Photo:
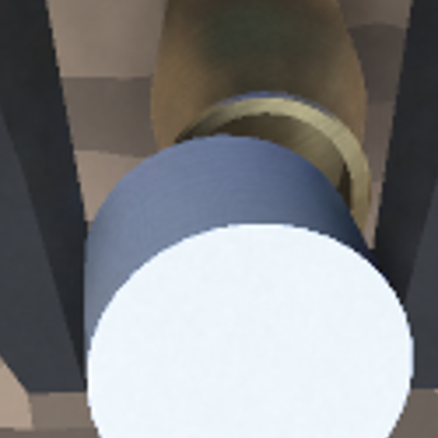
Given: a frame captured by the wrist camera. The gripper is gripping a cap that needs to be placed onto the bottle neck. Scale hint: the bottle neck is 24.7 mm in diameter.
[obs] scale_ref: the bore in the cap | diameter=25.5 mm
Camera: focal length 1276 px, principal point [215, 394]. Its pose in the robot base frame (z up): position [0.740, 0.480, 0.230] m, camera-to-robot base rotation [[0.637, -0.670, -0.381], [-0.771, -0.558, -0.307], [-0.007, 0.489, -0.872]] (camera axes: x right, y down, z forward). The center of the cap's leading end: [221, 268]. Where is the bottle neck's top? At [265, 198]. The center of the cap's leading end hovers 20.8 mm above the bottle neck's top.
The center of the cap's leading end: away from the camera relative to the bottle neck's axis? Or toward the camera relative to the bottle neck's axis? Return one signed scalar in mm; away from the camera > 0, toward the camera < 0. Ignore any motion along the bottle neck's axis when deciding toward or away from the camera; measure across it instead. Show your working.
Leading end at [221, 268], bottle neck at [265, 198]
Gap along the axis ≈ 20.8 mm
Pushed straight on, it lands at [222, 196]
Its miss has a component of 4.0 px toward the camera
Scale that way ≈ 8.21 px/mm
Offset = 4.0 / 8.21 = 0.5 mm
=> -0.5
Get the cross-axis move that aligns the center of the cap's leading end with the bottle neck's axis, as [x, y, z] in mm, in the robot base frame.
[2.9, -4.0, 0.0]
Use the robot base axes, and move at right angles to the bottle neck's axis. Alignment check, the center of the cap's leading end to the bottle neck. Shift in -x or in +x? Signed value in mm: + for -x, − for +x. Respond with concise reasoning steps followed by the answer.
Move right ≈ 4.9 mm, along [0.67, -0.74, 0.00]
Move away from the camera ≈ 0.5 mm, along [-0.74, -0.67, 0.00]
x: 4.9 × 0.67 + 0.5 × -0.74 = 2.9 mm
=> -2.9
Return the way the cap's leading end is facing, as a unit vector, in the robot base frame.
[-0.07, 0.09, -0.99]
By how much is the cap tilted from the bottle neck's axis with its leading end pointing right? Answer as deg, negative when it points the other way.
-6
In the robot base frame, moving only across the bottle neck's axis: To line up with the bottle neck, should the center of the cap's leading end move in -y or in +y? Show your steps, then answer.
Move right ≈ 4.9 mm, along [0.67, -0.74, 0.00]
Move away from the camera ≈ 0.5 mm, along [-0.74, -0.67, 0.00]
y: 4.9 × -0.74 + 0.5 × -0.67 = -4.0 mm
=> -y
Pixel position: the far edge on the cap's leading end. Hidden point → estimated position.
[227, 389]
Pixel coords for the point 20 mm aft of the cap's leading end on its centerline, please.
[246, 360]
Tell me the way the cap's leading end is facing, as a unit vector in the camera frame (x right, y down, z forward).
[-0.11, -0.48, 0.87]
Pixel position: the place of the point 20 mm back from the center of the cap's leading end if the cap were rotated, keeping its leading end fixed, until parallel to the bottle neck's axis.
[221, 361]
